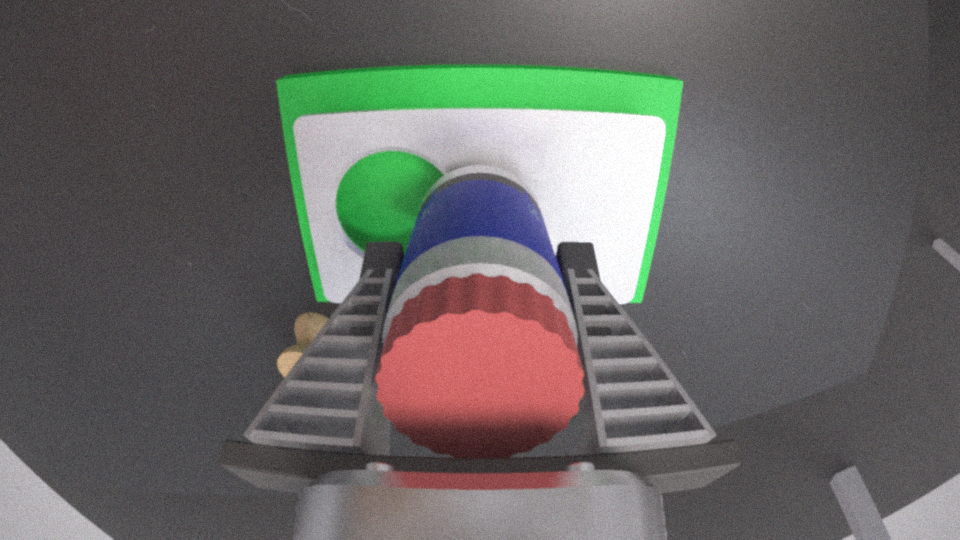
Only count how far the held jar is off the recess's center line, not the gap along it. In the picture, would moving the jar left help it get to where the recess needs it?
Yes
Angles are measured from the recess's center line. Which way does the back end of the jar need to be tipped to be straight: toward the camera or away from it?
The back end needs to be tipped away from the camera.
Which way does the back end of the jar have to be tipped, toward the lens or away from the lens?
Away from the lens
